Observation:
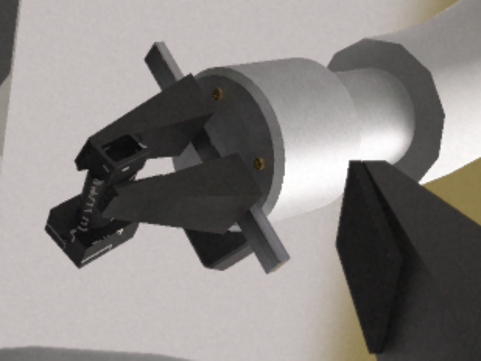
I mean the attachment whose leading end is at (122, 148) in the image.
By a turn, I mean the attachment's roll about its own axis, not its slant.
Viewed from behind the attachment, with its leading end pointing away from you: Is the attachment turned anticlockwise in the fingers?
No

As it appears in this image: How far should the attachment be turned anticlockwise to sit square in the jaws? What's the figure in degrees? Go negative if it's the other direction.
-12

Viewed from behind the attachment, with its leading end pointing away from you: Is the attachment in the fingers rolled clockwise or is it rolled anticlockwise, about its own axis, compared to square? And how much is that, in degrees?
Clockwise, 12°

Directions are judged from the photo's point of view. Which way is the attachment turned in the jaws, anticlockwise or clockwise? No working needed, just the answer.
Anticlockwise
